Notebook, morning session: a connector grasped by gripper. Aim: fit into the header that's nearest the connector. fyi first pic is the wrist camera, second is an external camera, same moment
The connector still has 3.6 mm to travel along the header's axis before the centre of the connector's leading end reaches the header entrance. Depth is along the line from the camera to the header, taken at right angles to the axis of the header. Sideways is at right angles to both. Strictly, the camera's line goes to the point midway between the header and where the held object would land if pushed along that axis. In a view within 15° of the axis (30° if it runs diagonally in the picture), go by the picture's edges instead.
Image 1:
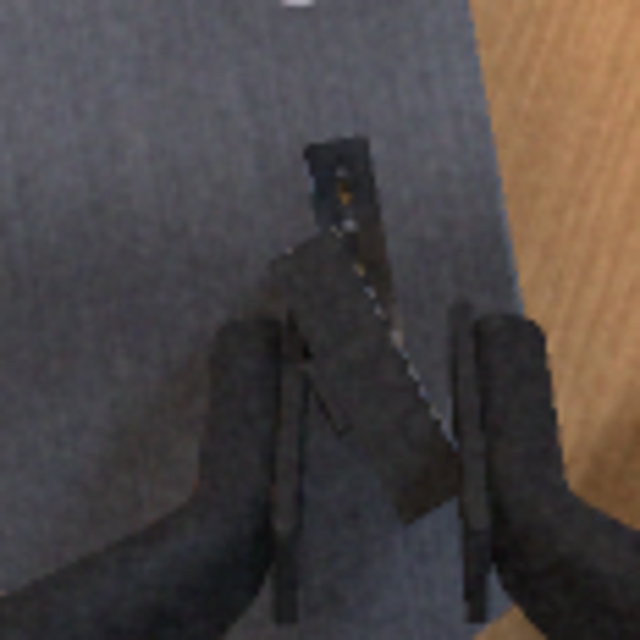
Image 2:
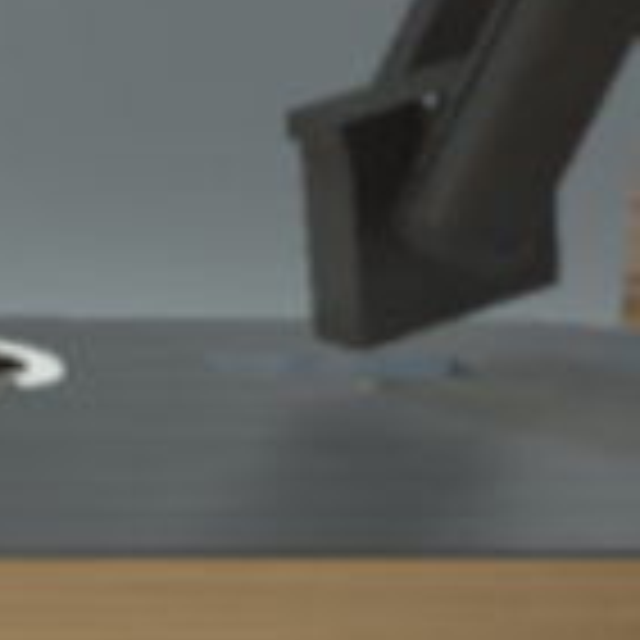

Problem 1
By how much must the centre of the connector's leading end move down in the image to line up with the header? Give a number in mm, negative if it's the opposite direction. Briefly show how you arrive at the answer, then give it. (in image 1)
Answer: Leading end at (368, 352), header at (354, 255)
Gap along the axis ≈ 3.6 mm
Pushed straight in, it lands at (367, 338)
Its miss has a component of 82.5 px down in the image
Scale that way ≈ 13.57 px/mm
Offset = 82.5 / 13.57 = 6.1 mm
Answer: -6.1
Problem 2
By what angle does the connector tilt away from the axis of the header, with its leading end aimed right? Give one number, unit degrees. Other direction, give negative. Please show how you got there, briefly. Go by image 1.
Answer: Leading end at (368, 352)
10 mm back along its center line: (368, 365)
If it were straight, that would be at (373, 395)
The difference has a component of 5.6 px left
At about 14.77 px/mm, that's 5.6 / 14.77 = 0.4 mm
Its back end leans asin(0.4 / 10) = 2° that way, so its leading end points right
Answer: 2
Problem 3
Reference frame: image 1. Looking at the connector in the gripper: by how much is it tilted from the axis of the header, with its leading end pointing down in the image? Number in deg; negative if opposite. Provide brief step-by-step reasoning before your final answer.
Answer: Leading end at (368, 352)
10 mm back along its center line: (368, 365)
If it were straight, that would be at (373, 395)
The difference has a component of 29.1 px up in the image
At about 15.01 px/mm, that's 29.1 / 15.01 = 1.9 mm
Its back end leans asin(1.9 / 10) = 11° that way, so its leading end points down in the image
Answer: 11
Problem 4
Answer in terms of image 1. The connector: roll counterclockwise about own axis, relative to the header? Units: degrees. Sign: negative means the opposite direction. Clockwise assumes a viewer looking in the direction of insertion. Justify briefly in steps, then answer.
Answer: Across its leading end, its midline runs from (341, 368) to (395, 336)
Matched to the header, that would run from (338, 358) to (399, 346)
So it's rolled about 19° counterclockwise
Answer: 19
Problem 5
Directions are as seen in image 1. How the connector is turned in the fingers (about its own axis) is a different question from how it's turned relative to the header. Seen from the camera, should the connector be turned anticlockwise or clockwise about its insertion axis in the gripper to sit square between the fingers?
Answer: Clockwise
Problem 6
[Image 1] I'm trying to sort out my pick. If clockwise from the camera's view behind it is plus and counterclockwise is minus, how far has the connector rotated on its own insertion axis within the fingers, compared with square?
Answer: -29°
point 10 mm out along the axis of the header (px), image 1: (358, 290)
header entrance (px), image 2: (340, 364)
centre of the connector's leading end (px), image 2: (438, 313)
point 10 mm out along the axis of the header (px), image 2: (359, 217)
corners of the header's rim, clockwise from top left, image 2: (198, 353), (450, 355), (483, 376), (227, 374)
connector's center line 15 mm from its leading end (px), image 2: (425, 94)
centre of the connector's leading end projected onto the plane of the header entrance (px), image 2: (430, 365)
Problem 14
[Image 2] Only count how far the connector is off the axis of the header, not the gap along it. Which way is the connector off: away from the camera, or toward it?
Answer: away
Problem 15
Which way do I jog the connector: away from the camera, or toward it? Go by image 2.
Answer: toward
